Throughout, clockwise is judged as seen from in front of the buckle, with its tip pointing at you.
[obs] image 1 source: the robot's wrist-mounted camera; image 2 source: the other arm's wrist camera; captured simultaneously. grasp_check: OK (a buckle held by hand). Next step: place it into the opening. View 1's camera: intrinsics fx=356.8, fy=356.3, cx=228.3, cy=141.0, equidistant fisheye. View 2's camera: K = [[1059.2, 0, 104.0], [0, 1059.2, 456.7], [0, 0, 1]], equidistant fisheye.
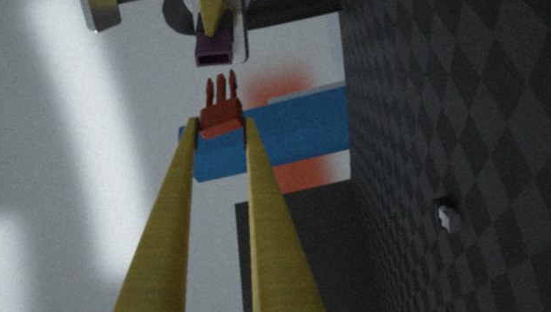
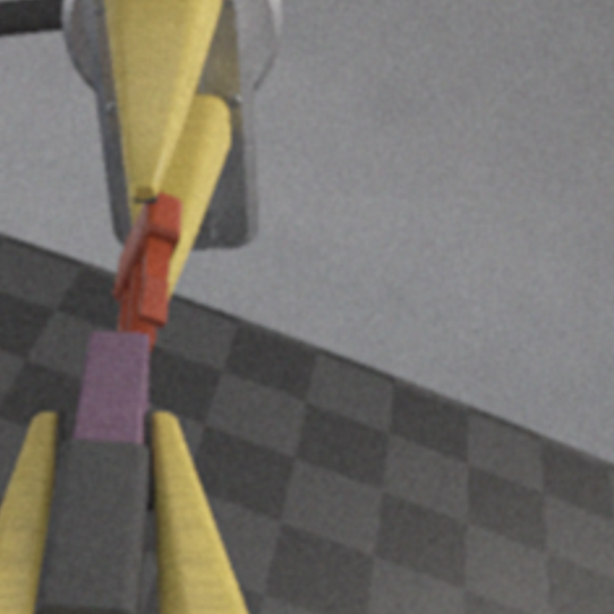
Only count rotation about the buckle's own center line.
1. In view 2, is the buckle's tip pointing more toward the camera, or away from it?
Toward
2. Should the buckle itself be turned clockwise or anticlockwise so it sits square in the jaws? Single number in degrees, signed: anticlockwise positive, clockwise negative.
27
